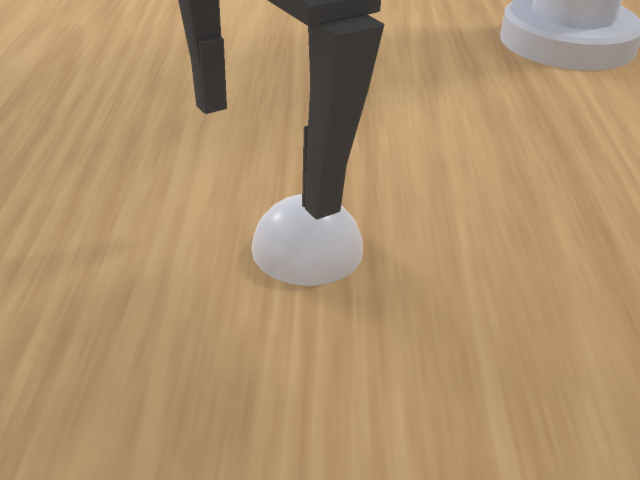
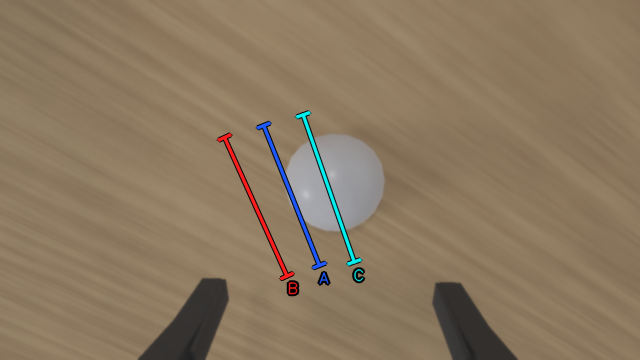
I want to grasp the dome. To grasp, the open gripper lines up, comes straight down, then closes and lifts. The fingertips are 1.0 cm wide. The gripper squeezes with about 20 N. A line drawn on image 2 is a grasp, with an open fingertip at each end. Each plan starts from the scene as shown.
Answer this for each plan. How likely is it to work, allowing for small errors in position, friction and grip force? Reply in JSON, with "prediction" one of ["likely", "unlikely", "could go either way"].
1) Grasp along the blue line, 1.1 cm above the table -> {"prediction": "unlikely"}
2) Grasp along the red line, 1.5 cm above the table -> {"prediction": "unlikely"}
